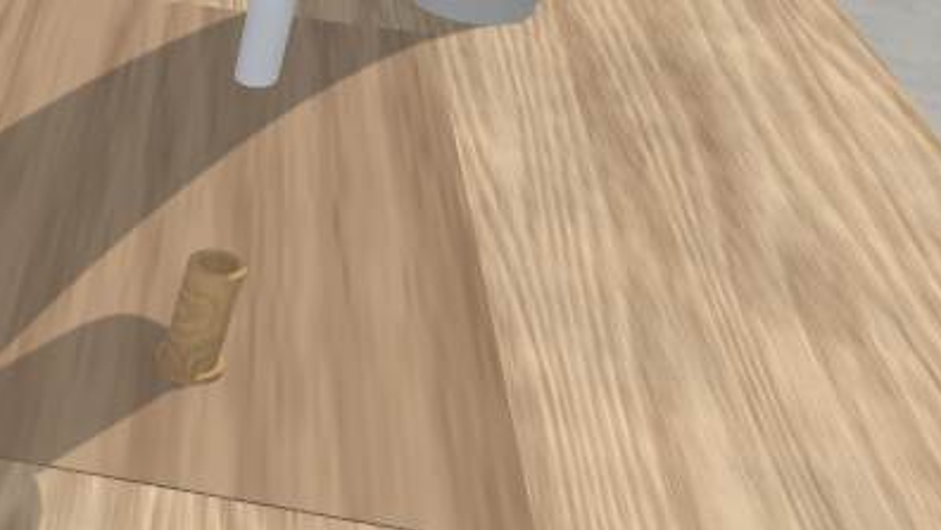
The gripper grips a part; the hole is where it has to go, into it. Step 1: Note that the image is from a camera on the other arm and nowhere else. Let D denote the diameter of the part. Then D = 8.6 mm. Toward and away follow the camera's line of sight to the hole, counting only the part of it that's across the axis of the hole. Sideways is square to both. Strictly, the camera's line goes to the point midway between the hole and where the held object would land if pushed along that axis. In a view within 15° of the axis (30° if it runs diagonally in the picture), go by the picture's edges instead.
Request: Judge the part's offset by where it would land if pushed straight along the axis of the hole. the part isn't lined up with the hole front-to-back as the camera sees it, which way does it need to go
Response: forward, toward the camera

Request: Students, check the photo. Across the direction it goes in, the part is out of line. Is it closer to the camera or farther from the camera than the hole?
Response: Farther

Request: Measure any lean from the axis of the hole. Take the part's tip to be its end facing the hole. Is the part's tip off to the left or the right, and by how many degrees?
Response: The right, 4°

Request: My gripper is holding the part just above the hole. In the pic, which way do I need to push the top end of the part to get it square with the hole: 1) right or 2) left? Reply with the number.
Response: 1

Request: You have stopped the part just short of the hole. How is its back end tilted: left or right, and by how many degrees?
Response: Left, 4°

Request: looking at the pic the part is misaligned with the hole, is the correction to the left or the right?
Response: to the right

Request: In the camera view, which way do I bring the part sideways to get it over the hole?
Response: To the right

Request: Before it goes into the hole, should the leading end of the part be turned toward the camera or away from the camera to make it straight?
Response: toward

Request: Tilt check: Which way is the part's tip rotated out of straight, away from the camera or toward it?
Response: The tip is rotated 7° away from the camera.

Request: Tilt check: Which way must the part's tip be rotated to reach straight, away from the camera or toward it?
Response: The tip must be rotated 7° toward the camera.
